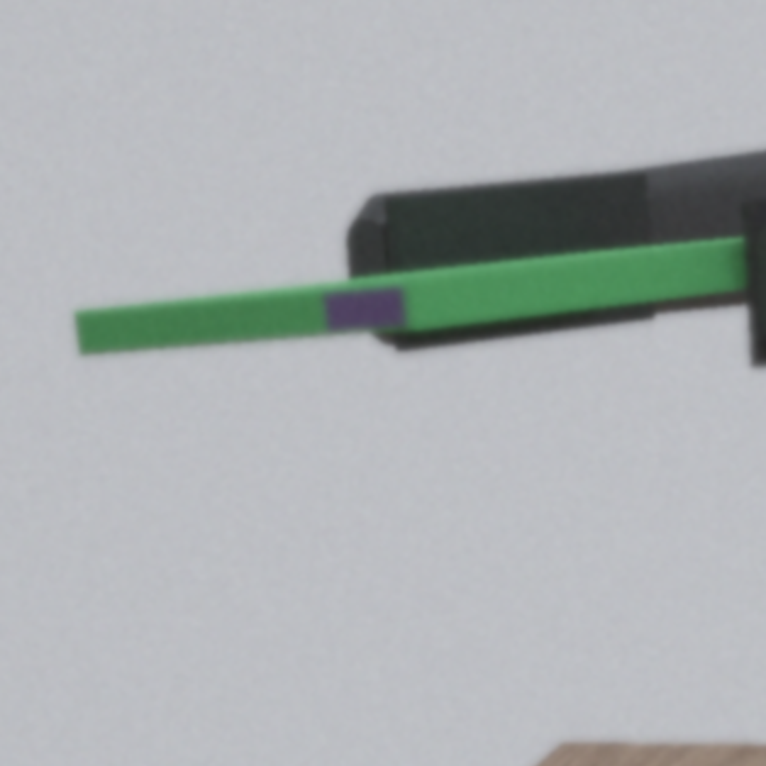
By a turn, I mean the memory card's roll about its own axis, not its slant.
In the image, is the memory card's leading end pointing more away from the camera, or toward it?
toward
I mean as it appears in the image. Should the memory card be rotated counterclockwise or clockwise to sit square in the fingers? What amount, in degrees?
clockwise, 4.4°
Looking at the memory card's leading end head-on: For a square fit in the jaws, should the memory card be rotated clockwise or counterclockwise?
clockwise
